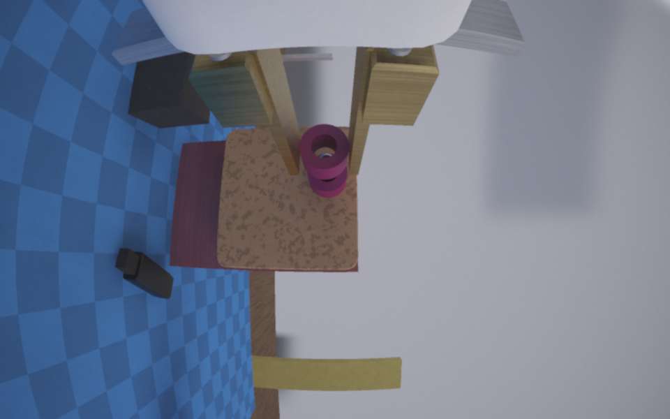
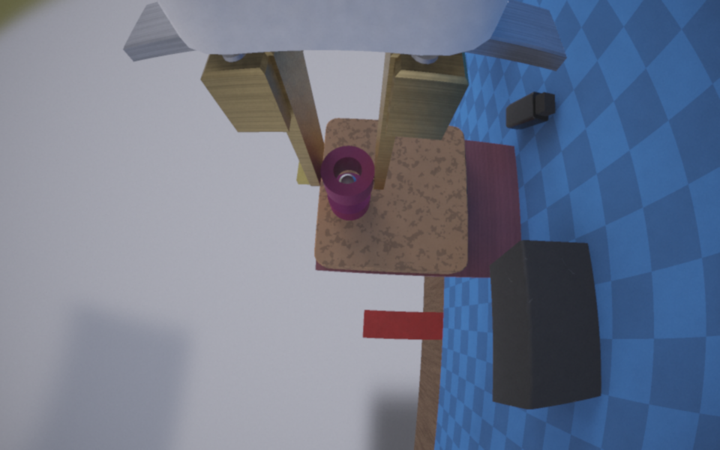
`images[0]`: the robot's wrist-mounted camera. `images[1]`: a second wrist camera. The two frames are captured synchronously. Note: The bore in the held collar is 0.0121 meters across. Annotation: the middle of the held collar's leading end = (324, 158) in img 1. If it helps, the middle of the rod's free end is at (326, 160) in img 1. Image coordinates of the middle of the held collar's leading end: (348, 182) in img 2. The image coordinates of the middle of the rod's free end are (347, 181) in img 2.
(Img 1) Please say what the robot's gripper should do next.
It's lined up and straight, so slide it straight on.
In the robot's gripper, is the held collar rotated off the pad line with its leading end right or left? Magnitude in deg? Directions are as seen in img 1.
0 degrees
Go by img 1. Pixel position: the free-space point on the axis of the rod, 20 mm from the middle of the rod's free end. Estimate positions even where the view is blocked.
(325, 144)
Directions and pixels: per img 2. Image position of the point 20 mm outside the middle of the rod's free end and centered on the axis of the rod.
(345, 165)
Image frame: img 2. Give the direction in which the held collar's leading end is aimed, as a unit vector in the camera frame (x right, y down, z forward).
[0.00, 0.20, 0.98]
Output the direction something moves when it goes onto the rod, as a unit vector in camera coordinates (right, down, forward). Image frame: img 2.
[0.00, 0.20, 0.98]
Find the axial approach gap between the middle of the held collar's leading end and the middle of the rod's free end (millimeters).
1.0 mm
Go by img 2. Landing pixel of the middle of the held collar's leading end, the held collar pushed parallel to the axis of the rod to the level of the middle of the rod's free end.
(349, 182)
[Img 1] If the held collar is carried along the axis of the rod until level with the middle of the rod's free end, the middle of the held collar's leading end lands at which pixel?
(325, 159)
